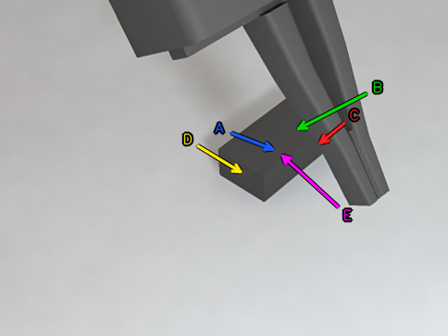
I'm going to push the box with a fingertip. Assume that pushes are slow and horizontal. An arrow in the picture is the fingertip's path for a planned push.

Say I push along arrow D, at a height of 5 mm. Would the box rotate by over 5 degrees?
Yes.
